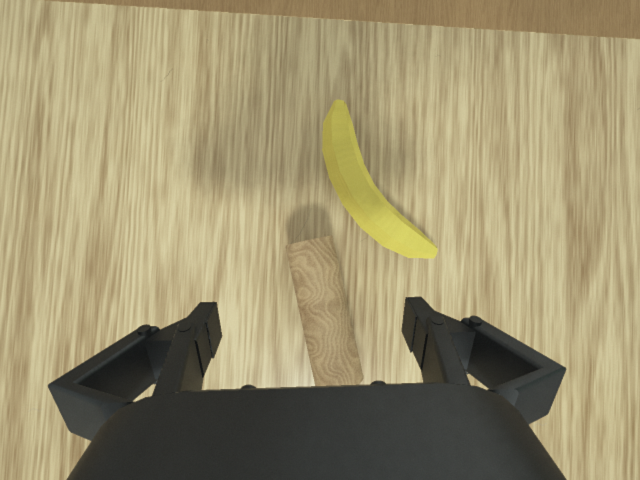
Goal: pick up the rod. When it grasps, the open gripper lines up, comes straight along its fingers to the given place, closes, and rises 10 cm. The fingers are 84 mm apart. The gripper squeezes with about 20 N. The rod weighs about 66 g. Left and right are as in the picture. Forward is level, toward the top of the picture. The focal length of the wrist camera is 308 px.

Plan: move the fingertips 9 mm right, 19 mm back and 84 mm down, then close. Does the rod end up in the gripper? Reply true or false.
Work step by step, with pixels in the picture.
Open fingertips: (266, 319) and (381, 316)
Their height above the table: 23 mm
Way in: clear.
The fingers overlap it by 19 mm from their tips.
Width at the pads: 37 mm
Once gripped, the pads press on it about 15° from head-on.
Weight: about 66 g
Center of mass: (324, 310)
The pads can hold that.
Answer: true

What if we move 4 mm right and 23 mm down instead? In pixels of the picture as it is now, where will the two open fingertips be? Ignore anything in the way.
(240, 309) and (397, 305)

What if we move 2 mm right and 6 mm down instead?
(227, 316) and (403, 312)

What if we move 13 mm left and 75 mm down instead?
(233, 295) and (353, 292)

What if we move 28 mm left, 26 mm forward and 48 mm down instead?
(196, 259) and (334, 256)
